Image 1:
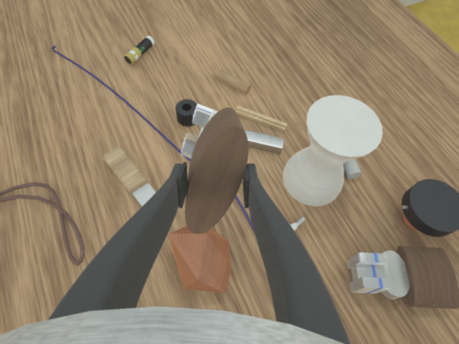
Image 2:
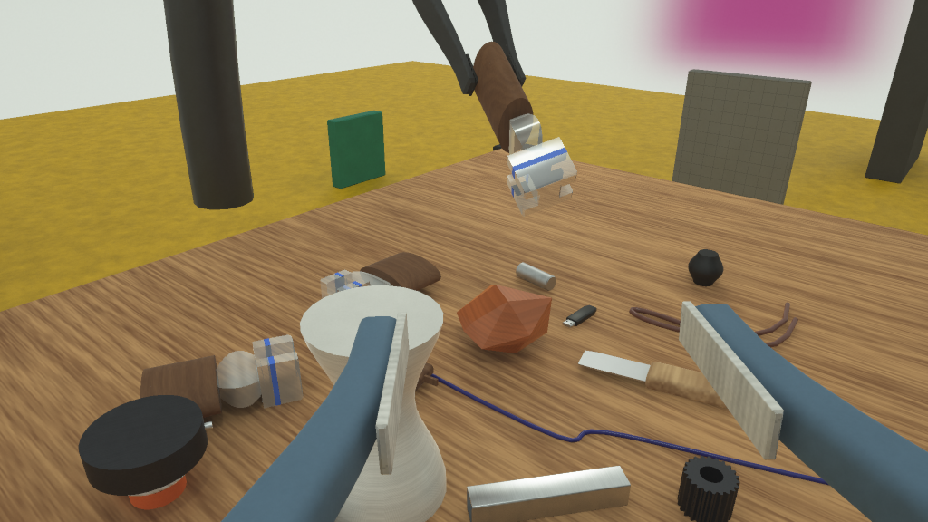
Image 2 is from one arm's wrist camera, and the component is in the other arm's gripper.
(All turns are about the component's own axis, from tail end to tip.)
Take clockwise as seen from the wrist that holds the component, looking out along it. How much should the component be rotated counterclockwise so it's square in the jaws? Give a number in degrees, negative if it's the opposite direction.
22

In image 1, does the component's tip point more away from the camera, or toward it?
away
